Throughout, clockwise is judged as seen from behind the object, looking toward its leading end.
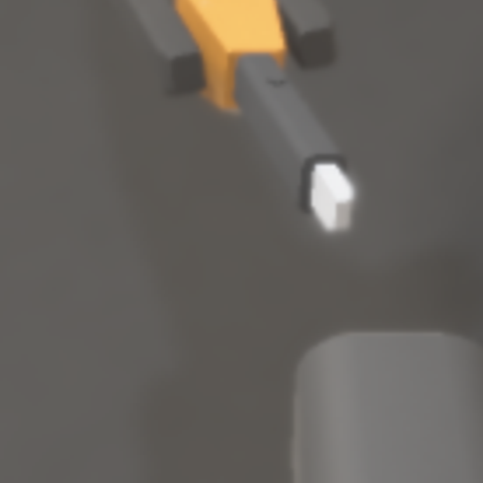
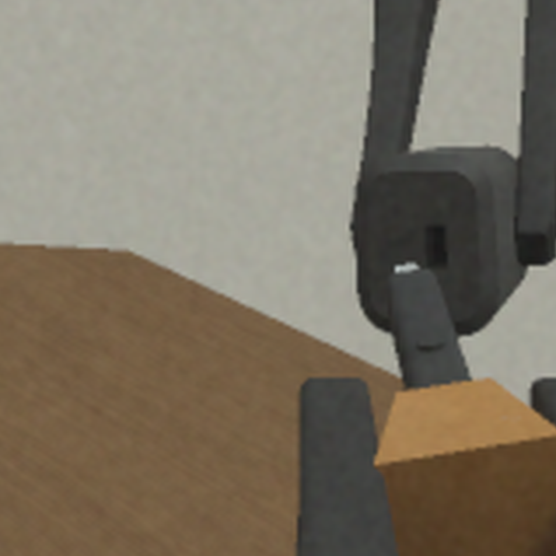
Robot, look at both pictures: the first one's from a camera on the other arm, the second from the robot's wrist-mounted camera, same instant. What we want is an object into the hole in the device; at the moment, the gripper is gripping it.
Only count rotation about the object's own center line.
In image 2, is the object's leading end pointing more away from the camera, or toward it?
Away
